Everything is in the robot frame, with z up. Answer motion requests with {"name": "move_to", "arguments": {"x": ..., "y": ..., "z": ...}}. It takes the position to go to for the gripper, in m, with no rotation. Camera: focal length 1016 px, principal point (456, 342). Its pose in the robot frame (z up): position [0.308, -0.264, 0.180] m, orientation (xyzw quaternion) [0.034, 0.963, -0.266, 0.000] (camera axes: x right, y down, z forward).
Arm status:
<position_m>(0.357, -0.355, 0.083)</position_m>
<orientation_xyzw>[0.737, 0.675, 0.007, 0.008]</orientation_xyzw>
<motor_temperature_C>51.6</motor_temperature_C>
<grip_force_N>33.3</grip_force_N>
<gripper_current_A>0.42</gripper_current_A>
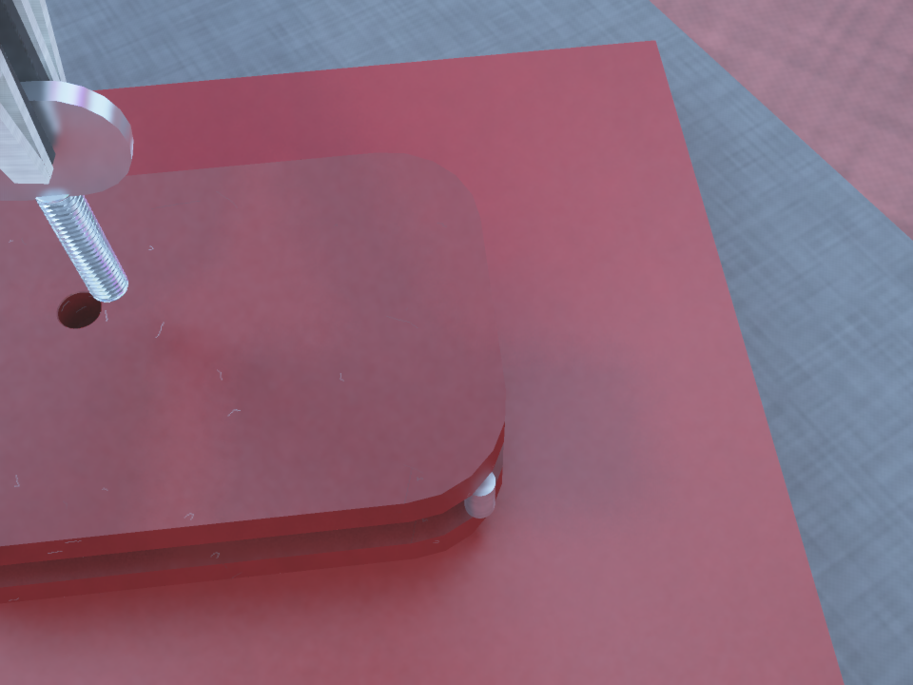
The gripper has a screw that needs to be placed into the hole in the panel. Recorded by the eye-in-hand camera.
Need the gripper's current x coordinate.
0.357
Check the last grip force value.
33.3 N
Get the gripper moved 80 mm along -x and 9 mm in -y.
{"name": "move_to", "arguments": {"x": 0.277, "y": -0.364, "z": 0.083}}
